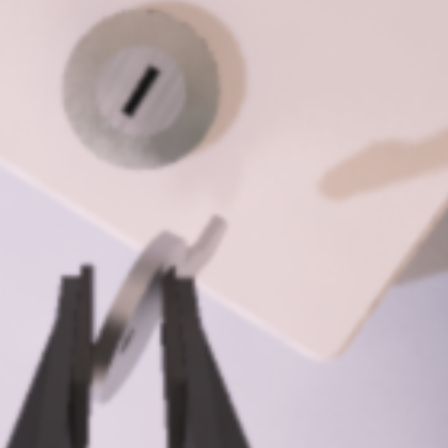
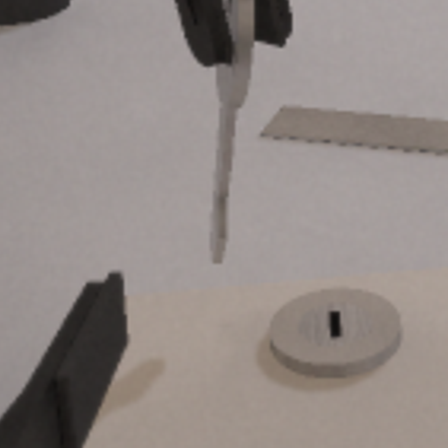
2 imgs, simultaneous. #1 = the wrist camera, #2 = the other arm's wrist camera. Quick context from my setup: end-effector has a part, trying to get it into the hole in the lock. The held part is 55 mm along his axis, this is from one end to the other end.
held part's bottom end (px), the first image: (220, 228)
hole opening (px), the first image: (140, 91)
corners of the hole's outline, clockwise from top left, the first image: (149, 63), (161, 71), (131, 118), (120, 111)
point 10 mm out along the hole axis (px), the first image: (138, 97)
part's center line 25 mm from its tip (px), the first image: (175, 275)
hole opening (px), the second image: (334, 324)
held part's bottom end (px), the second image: (216, 261)
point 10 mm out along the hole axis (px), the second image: (331, 282)
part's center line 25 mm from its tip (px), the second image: (226, 139)
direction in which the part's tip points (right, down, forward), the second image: [-0.12, 0.93, 0.36]
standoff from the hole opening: 10.3 mm
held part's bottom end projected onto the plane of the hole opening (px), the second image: (223, 304)
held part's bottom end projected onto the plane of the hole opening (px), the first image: (219, 216)

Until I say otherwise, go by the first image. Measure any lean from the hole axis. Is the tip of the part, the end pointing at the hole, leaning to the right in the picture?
Yes

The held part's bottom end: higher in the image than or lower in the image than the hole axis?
lower

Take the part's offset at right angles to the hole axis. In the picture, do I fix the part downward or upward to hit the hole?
Fix it upward in the picture.

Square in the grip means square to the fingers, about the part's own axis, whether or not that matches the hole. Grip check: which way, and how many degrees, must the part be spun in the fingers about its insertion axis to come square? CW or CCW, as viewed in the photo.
CCW 20.5°

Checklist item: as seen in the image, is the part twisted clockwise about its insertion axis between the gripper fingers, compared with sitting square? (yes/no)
Yes

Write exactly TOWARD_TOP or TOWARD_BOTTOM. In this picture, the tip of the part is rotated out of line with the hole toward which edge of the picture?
TOWARD_TOP

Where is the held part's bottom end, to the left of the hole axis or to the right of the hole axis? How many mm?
13.4 mm right

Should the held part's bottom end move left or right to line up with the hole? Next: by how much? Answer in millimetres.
13.4 mm left

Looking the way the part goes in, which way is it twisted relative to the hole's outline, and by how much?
Counterclockwise, 10.2°

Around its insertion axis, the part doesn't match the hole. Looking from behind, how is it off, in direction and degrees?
Counter-clockwise by 10.2°

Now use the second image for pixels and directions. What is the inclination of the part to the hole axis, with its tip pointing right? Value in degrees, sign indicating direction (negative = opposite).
-11.6

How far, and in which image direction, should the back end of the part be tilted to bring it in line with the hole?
11.6° to the left

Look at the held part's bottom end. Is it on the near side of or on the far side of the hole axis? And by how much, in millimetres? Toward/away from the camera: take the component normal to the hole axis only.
11.7 mm to the far side

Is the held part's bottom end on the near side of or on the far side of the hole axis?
far side

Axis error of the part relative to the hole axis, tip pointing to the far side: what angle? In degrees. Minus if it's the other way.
-12.7

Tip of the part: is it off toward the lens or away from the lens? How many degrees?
Toward the lens, 12.7°
